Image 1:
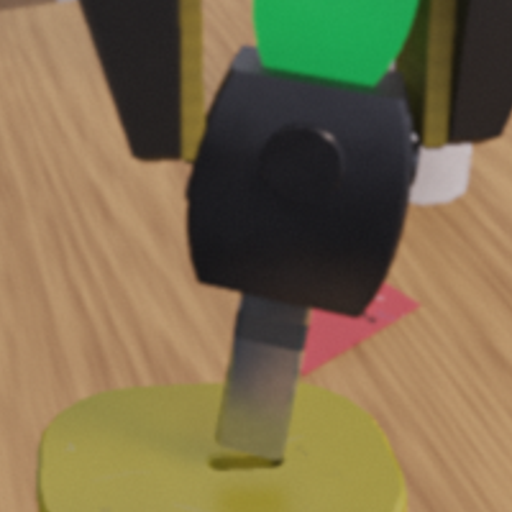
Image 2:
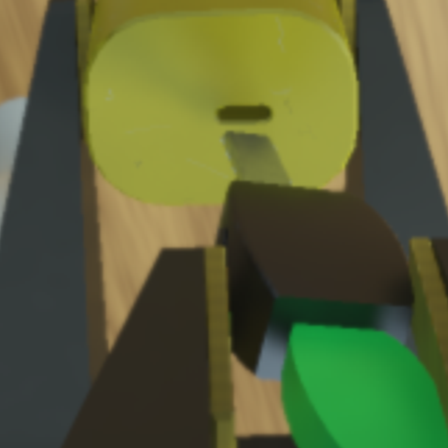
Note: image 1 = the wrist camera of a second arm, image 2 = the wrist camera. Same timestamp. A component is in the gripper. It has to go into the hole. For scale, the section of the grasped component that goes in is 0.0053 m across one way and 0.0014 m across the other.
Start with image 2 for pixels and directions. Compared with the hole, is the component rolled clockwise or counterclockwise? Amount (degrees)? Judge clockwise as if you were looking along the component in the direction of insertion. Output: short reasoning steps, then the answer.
Across its leading end, its midline runs from [221, 136] to [271, 142]
Matched to the hole, that would run from [220, 142] to [271, 136]
So it's rolled about 15° clockwise
Answer: Clockwise, 15°

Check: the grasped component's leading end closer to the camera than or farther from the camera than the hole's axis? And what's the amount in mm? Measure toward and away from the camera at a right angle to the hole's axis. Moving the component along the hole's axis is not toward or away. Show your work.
Image 2: leading end at [246, 139], hole at [243, 114]
Image 1: leading end at [248, 448], hole at [245, 460]
Let g be the gap along the axis, d the offset away from image 2's camera, and s the offset to the right in image 2
s ≈ 0.0 mm
In image 2 it looks 2.3 mm out along the axis: 0.49 g + 0.87 d = 2.3
In image 1 it looks 0.9 mm out along the axis: 0.81 g - 0.58 d + 0.12 s = 0.9
Solving: g = 2.1 mm, d = 1.4 mm
Answer: Farther, 1.4 mm

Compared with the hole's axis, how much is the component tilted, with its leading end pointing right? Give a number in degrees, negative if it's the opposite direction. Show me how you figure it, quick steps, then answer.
Leading end at [246, 139]
30 mm back along its center line: [336, 344]
If it were straight, that would be at [268, 351]
The difference has a component of 68.3 px right
At about 13.21 px/mm, that's 68.3 / 13.21 = 5.2 mm
Its back end leans asin(5.2 / 30) = 10° that way, so its leading end points left
Answer: -10

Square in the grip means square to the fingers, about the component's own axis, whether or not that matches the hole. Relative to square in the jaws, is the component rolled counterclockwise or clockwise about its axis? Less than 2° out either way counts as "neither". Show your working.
Across its leading end, its midline runs from [221, 136] to [271, 142]
Square in the fingers, that would run from [220, 142] to [271, 136]
So it's rolled about 15° clockwise
Answer: Clockwise
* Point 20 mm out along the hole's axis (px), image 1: [241, 221]
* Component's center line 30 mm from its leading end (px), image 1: [319, 67]
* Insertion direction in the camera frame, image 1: [0.06, 0.96, 0.28]
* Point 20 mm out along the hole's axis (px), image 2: [256, 235]
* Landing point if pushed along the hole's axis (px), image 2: [245, 128]
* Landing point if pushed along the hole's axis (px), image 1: [249, 472]
